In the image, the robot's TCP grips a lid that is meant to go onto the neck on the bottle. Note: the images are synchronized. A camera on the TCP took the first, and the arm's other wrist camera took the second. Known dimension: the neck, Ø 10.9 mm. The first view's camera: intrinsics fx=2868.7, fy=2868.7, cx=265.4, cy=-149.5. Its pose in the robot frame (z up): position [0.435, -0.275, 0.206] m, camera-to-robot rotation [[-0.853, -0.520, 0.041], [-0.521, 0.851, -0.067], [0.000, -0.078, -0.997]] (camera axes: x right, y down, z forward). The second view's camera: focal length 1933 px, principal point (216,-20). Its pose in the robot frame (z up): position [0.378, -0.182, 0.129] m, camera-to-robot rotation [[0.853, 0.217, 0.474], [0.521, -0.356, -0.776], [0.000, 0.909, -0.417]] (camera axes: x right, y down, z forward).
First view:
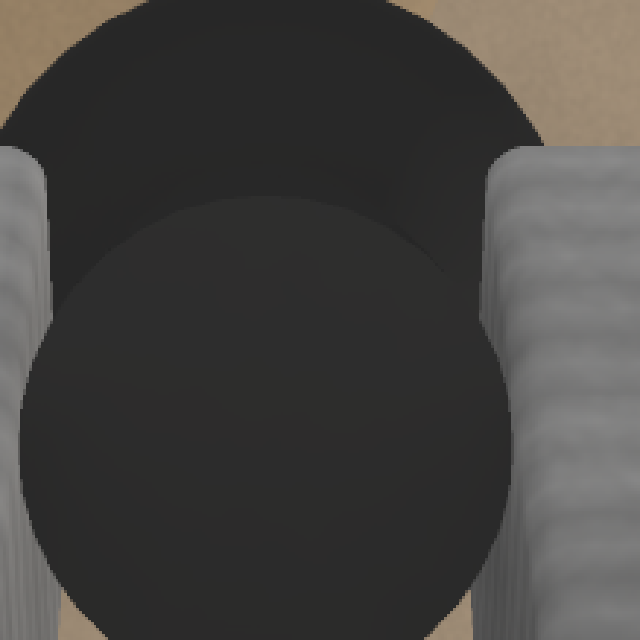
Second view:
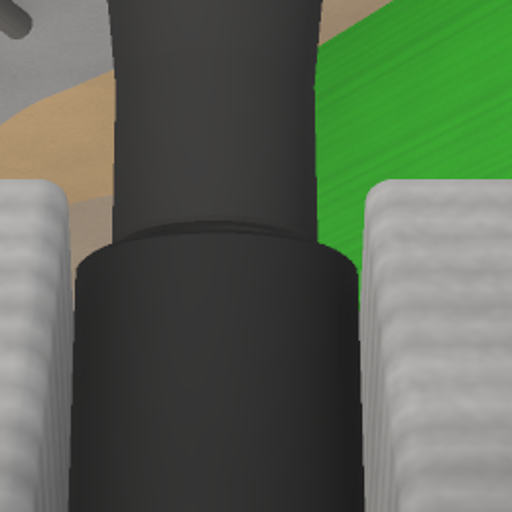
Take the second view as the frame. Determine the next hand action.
It's lined up and straight, so push it straight on.
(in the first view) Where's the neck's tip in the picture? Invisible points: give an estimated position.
(268,377)
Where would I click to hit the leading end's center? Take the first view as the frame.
(265,380)
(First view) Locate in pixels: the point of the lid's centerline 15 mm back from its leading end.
(265,431)
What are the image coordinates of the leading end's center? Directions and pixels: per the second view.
(216,269)
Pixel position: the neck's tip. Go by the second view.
(214,250)
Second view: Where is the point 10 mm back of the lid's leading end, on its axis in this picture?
(216,462)
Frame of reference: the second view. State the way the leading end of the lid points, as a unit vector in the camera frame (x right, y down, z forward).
[0.00, -0.91, 0.42]
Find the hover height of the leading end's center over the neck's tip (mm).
1.1 mm
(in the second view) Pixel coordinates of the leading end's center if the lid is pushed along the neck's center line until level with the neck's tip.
(216,250)
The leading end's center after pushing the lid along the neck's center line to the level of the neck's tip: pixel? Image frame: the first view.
(265,377)
